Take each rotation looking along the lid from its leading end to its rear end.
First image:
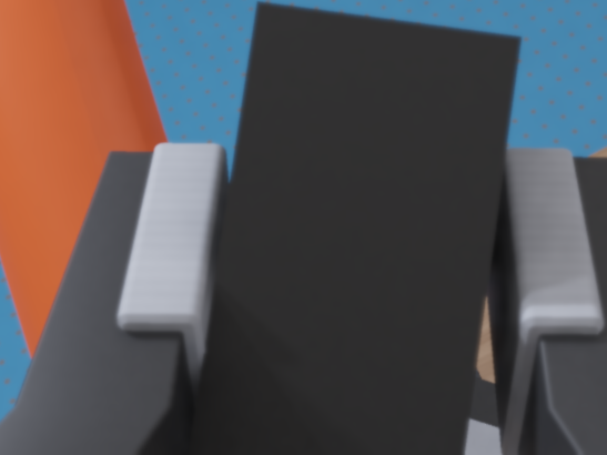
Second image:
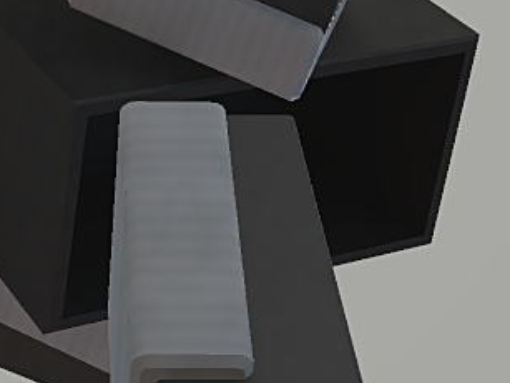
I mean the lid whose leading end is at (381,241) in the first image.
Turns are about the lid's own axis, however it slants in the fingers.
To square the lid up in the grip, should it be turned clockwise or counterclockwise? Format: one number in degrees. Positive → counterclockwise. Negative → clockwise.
-7

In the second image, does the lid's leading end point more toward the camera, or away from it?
Toward
